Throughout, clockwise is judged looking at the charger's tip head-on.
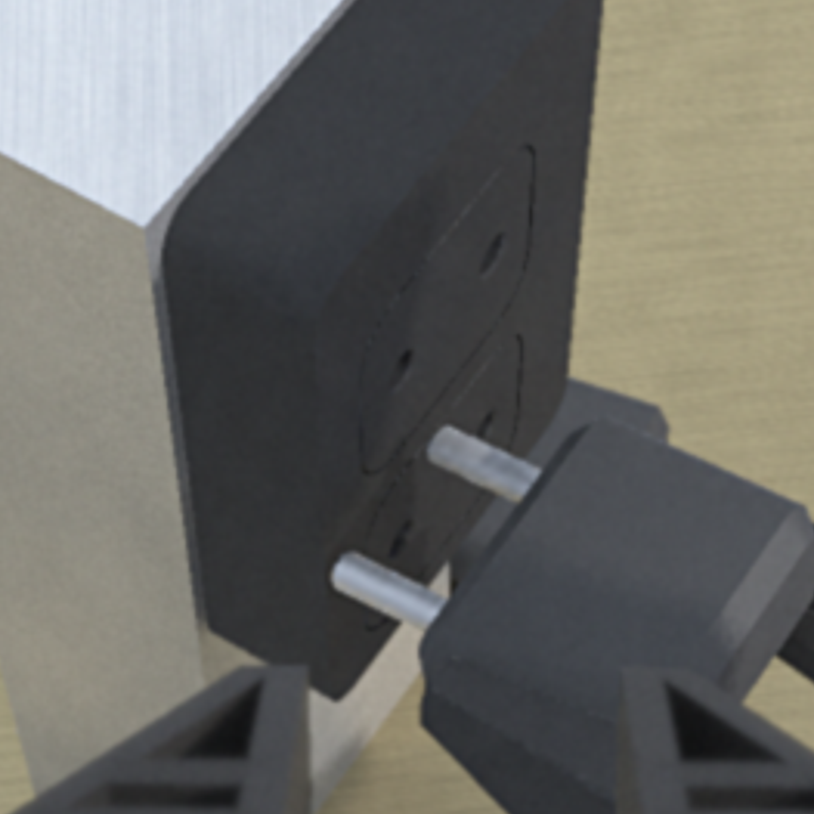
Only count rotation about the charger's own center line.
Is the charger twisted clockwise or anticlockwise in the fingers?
Clockwise
